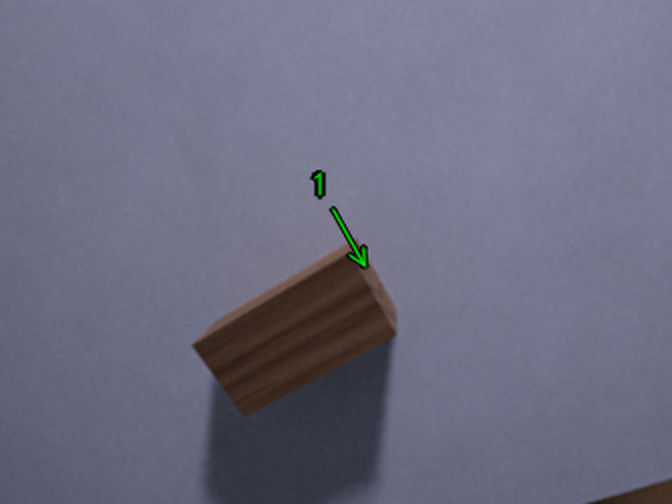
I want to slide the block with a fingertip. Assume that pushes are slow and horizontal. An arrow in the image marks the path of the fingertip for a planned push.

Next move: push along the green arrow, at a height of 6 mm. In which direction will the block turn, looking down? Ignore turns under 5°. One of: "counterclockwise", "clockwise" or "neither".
clockwise
